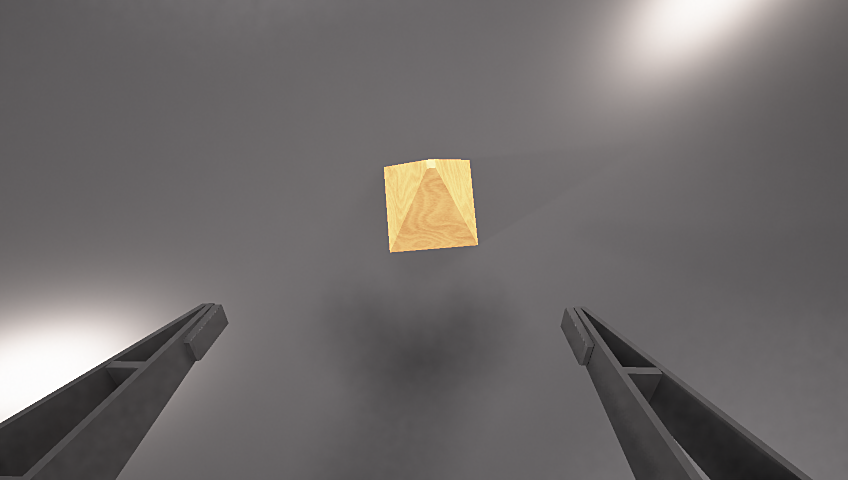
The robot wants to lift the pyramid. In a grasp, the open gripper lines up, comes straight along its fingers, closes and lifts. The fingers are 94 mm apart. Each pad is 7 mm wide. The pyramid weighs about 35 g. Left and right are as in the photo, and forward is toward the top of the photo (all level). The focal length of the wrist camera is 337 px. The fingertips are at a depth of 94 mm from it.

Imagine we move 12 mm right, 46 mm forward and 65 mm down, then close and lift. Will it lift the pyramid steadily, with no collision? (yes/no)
yes

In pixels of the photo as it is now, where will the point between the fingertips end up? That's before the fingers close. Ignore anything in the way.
(431, 204)

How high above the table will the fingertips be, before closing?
24 mm
